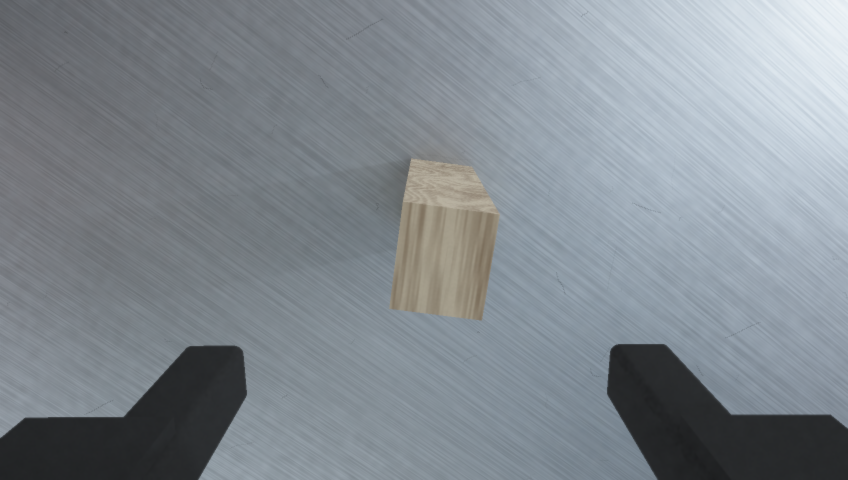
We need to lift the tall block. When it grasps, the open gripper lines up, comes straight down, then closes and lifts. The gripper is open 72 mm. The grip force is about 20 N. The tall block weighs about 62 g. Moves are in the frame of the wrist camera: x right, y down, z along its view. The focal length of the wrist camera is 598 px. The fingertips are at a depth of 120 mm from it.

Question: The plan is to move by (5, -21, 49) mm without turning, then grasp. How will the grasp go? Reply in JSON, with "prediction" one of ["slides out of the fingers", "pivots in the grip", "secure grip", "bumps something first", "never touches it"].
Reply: {"prediction": "never touches it"}

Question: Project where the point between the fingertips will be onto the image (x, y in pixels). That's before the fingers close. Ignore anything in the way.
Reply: (443, 258)
